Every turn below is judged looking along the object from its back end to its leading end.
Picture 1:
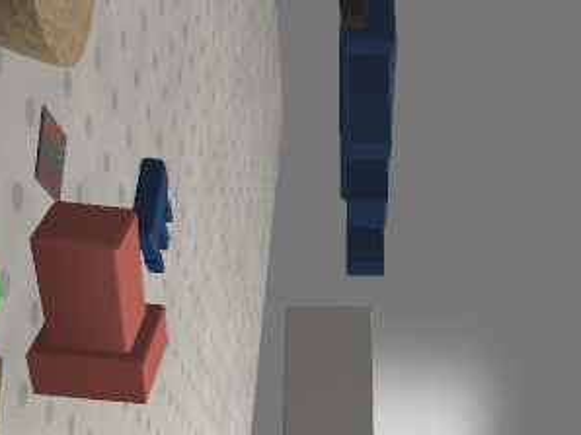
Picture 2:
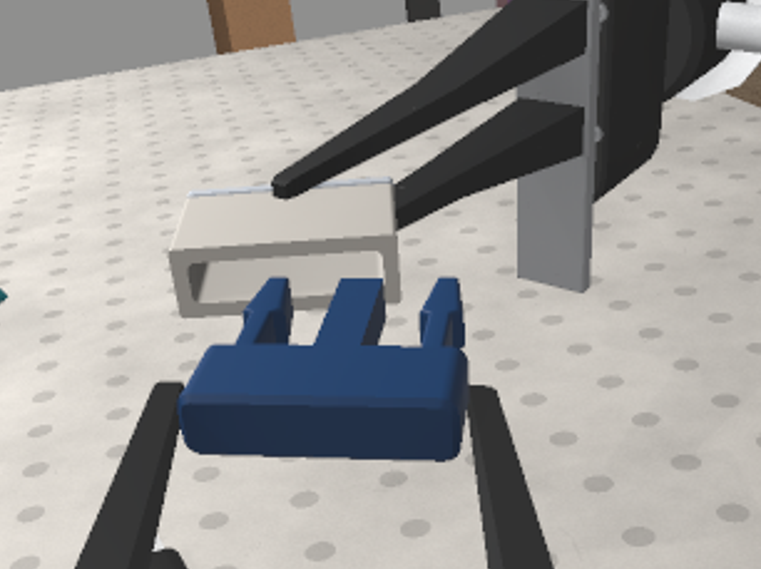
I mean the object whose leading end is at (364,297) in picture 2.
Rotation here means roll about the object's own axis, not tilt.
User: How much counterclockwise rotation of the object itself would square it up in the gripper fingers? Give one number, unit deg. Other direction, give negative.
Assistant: -6
